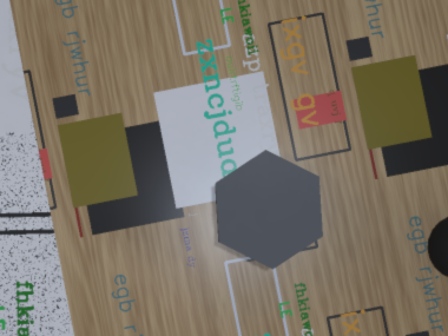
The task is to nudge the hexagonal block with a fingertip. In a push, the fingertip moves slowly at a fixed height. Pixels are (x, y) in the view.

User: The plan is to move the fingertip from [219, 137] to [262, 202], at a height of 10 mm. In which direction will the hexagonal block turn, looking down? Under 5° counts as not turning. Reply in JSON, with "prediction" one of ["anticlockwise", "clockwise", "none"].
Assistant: {"prediction": "none"}
